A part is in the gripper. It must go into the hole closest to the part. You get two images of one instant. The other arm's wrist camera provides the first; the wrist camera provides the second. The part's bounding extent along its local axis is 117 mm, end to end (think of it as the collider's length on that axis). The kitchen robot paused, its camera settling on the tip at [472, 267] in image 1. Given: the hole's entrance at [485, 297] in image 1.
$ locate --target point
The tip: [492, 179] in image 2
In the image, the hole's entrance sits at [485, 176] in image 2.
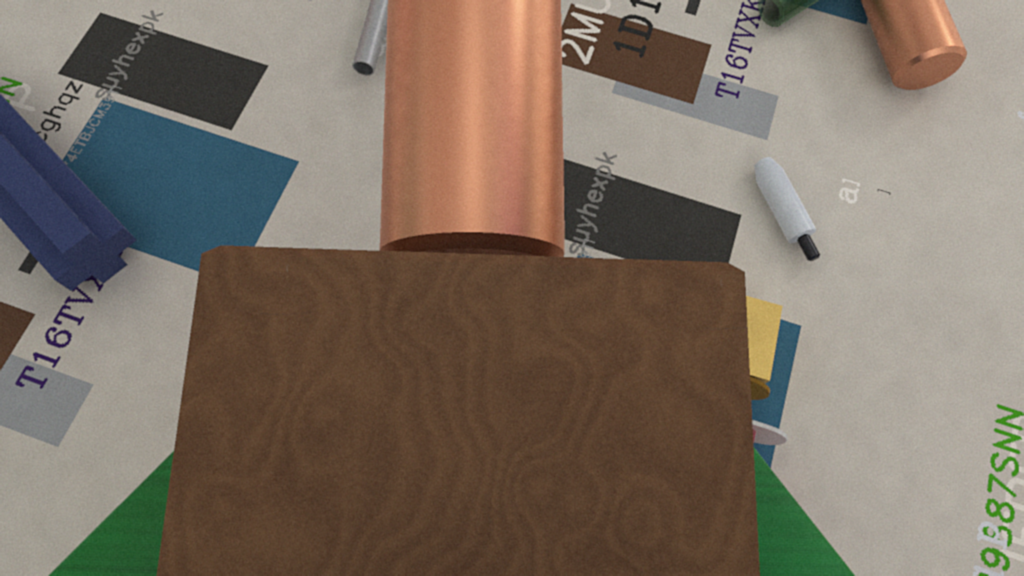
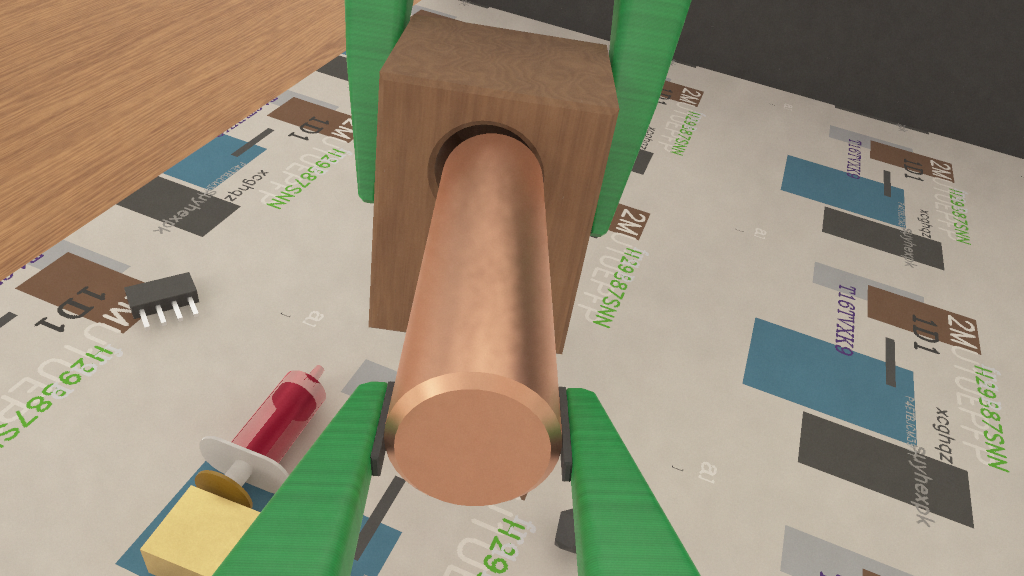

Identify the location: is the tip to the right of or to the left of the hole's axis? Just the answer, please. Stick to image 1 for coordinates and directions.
Left
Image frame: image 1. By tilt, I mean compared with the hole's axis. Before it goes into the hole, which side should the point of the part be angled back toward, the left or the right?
It should be angled back toward the left.
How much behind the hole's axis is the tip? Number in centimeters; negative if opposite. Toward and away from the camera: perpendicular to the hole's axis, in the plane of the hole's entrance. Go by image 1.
-0.16
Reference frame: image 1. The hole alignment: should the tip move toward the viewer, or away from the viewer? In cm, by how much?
Away, 0.16 cm
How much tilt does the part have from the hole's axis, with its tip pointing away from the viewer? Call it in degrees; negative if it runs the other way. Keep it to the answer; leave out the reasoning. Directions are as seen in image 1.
3
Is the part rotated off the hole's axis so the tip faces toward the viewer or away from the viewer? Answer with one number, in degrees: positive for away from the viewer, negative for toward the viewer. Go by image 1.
3
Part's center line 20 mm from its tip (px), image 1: [473, 152]
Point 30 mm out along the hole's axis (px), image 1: [492, 132]
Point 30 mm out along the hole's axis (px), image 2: [477, 223]
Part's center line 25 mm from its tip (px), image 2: [489, 215]
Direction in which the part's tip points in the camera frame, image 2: [0.00, -0.51, 0.86]
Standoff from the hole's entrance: 0.48 cm
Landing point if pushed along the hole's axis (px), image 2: [493, 172]
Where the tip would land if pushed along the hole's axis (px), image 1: [471, 295]
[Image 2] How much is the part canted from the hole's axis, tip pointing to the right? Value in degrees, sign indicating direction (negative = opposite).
-2
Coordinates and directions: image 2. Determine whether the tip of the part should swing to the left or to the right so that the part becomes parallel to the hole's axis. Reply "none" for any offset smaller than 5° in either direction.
none
